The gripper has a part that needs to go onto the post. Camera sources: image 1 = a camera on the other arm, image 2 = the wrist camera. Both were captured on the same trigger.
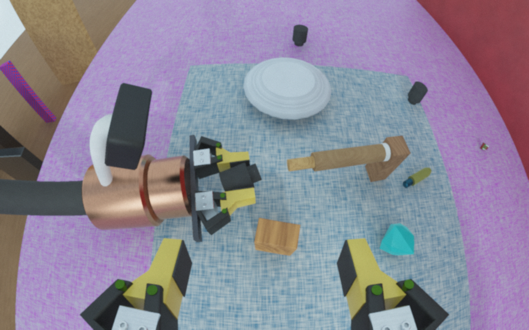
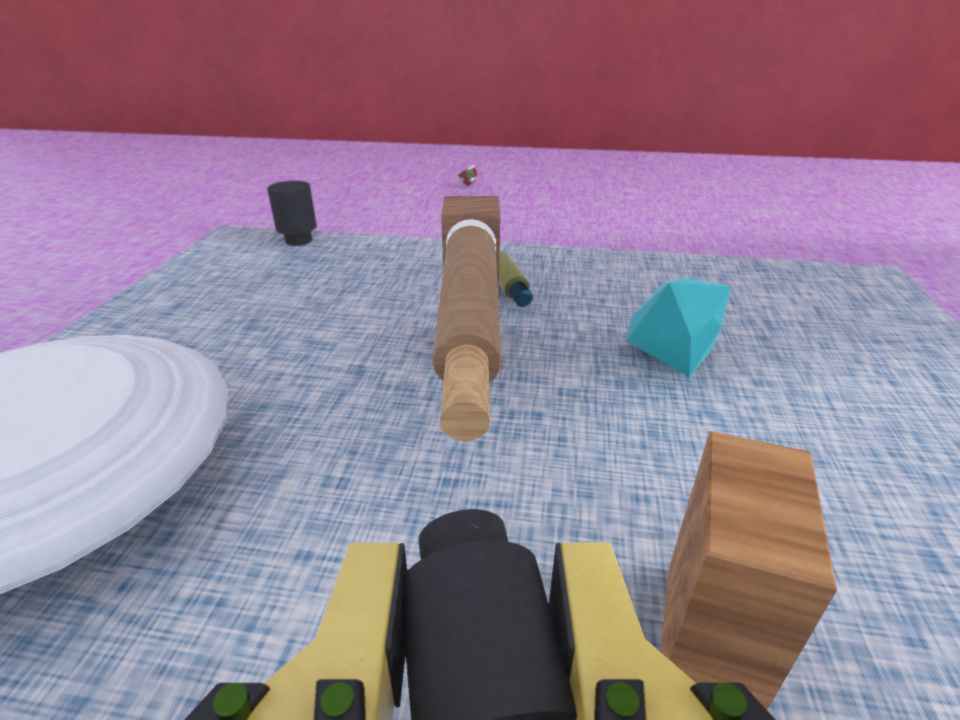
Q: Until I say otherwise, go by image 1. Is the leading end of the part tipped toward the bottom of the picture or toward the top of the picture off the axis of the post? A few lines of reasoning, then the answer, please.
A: Leading end at x=258, y=171
30 mm back along its center line: x=230, y=182
If it were straight, that would be at x=228, y=175
The difference has a component of 7.1 px toward the bottom of the picture
At about 1.01 px/mm, that's 7.1 / 1.01 = 7.0 mm
Its tail end leans asin(7.0 / 30) = 13° that way, so its leading end points toward the top of the picture
So: up
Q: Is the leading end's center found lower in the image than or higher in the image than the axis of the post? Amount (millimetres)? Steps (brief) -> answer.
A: Leading end at x=258, y=171, post at x=288, y=165
Gap along the axis ≈ 29.2 mm
Pushed straight on, it lands at x=287, y=167
Its miss has a component of 2.1 px toward the bottom of the picture
Scale that way ≈ 1.01 px/mm
Offset = 2.1 / 1.01 = 2.1 mm
So: 2.1 mm lower
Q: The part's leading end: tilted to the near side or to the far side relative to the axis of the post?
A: near side
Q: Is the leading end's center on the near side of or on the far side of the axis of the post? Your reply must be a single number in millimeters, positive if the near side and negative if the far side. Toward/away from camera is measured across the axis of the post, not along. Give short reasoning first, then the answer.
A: Image 1: leading end at x=258, y=171, post at x=288, y=165
Image 2: leading end at x=461, y=533, post at x=464, y=422
Let g be the gap along the axis, d the offset away from image 1's camera, and s the offset downward in image 1
s ≈ 2.1 mm
In image 1 it looks 29.5 mm out along the axis: 0.98 g + 0.18 d = 29.5
In image 2 it looks 22.5 mm out along the axis: 0.64 g + 0.7 d + 0.31 s = 22.5
Solving: g = 29.3 mm, d = 4.4 mm
So: -4.4
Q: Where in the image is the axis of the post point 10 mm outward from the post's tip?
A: x=278, y=166
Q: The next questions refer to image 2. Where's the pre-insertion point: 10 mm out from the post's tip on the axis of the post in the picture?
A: x=463, y=450
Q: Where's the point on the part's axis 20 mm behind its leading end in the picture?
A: x=479, y=632
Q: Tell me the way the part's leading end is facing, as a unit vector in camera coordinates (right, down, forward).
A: [-0.18, -0.67, 0.72]
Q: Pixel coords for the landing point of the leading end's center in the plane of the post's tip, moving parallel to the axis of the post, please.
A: x=464, y=437
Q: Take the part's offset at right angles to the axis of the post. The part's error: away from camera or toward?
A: Away from the camera.
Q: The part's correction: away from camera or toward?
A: Toward the camera.
